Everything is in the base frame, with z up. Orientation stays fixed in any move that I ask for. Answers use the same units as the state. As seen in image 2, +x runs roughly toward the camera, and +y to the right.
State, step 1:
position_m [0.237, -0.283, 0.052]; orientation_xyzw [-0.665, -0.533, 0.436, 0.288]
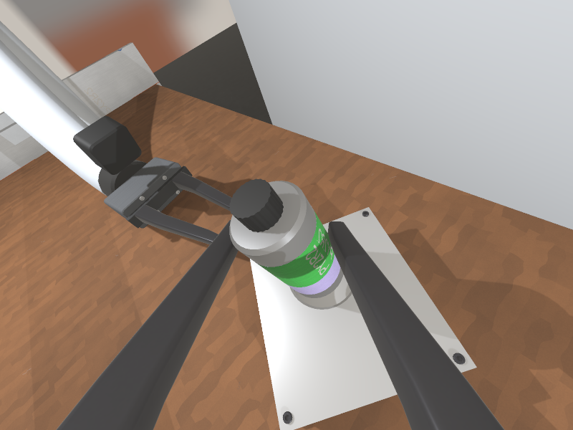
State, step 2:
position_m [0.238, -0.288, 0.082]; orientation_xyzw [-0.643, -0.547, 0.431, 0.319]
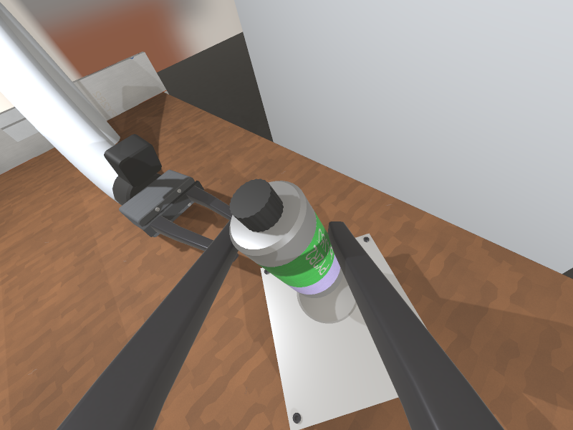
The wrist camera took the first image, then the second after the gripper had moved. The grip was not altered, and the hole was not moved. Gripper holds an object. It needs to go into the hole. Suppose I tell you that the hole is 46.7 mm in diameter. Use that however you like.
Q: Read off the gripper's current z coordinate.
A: 0.082
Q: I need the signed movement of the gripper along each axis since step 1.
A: [0.001, -0.005, 0.030]
